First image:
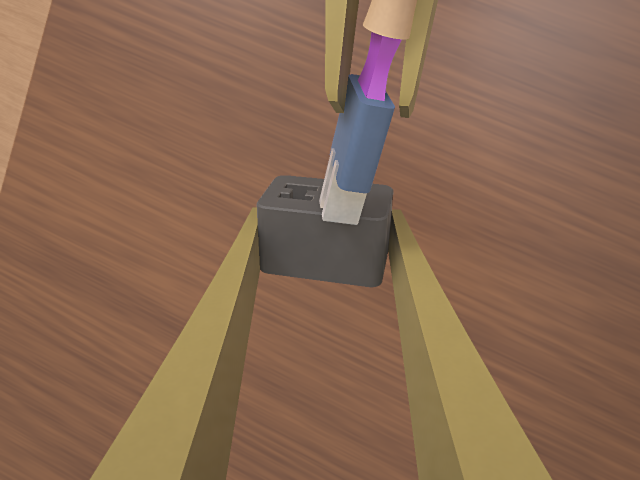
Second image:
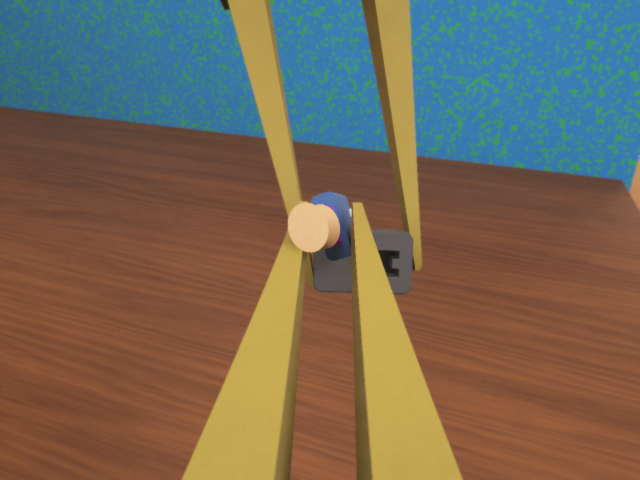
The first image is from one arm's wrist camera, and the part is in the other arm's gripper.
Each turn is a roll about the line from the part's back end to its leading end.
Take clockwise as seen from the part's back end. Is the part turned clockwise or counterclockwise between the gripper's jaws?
counterclockwise
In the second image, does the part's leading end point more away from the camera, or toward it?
away
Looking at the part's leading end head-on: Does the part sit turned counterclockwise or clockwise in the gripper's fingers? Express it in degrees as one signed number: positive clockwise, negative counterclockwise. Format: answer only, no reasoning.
+18
